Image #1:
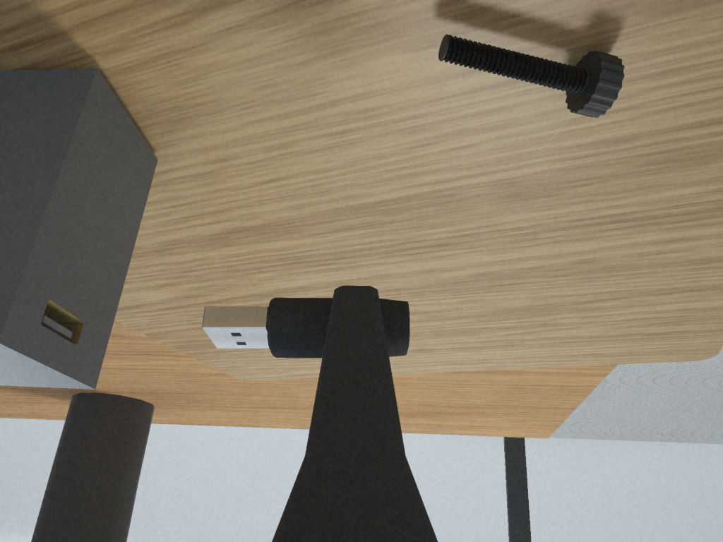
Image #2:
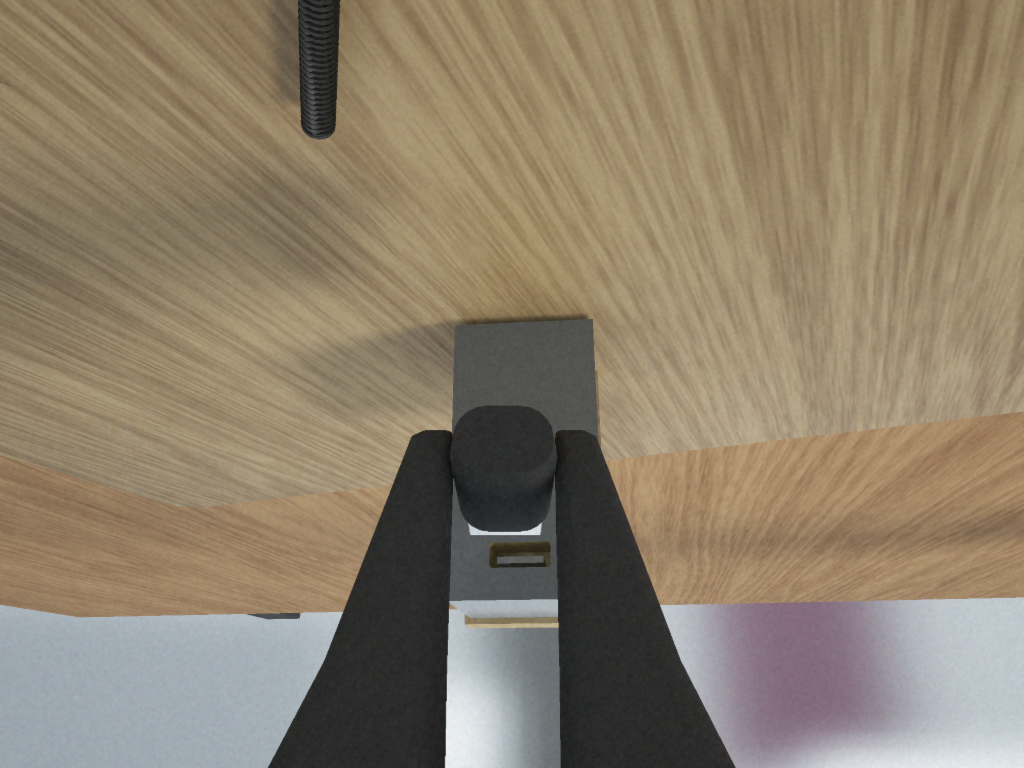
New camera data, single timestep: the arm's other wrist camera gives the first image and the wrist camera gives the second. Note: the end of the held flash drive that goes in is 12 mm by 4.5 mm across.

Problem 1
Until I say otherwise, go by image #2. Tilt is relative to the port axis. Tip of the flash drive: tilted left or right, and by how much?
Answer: Left by 5°
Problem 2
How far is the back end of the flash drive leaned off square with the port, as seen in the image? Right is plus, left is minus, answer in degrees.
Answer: 5°
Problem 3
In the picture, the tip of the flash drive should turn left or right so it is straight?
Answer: right
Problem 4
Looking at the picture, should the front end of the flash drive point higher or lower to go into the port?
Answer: higher
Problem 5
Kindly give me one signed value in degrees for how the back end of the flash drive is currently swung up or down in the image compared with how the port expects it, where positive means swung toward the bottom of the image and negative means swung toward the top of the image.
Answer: -3°
